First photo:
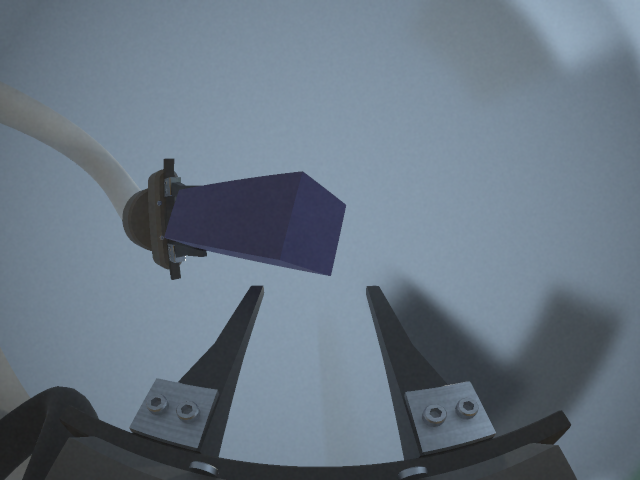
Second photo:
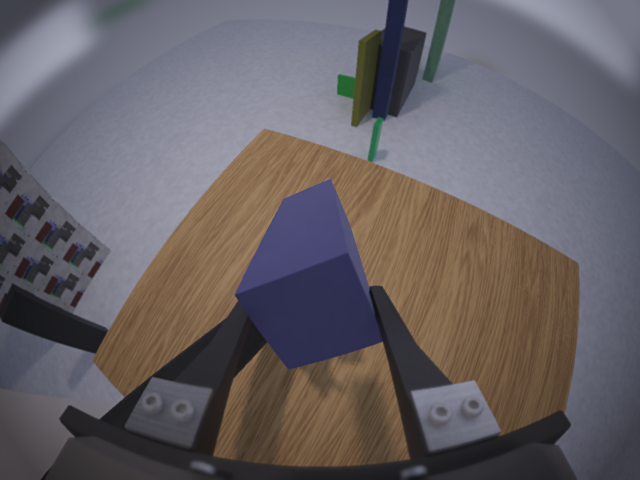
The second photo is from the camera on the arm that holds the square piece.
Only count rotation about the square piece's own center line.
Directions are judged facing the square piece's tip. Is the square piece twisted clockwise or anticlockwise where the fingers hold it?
clockwise
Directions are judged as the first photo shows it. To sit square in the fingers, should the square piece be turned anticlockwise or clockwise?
anticlockwise
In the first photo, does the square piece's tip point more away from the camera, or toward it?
toward
